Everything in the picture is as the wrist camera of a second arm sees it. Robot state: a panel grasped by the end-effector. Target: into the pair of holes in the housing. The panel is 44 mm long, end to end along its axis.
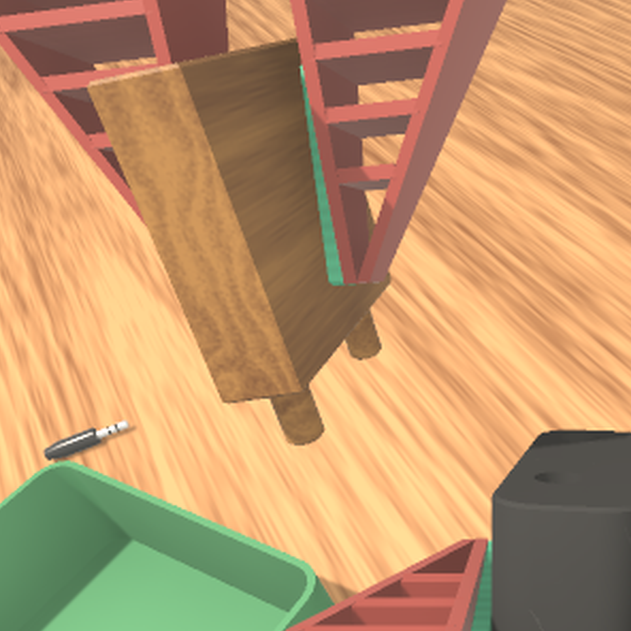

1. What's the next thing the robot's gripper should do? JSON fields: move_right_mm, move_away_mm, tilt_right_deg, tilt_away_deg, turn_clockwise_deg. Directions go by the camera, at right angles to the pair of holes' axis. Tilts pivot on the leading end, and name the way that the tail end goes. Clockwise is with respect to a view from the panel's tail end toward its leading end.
{"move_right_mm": 31.4, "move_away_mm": -10.9, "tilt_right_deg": 14, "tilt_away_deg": 16, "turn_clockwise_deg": 0}
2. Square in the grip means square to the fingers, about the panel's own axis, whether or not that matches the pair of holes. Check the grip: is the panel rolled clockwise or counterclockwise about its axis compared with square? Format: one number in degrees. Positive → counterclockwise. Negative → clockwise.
0
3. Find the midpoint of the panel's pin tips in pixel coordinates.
(340,392)
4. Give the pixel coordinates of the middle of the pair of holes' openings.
(570,455)
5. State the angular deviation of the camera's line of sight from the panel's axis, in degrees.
69°
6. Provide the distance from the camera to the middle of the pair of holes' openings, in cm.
11.4 cm
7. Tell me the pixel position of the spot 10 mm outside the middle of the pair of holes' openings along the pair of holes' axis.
(572,381)
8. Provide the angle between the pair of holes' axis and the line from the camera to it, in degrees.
78°
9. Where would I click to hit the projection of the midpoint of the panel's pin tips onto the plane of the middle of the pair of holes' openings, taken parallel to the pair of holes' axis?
(341,441)
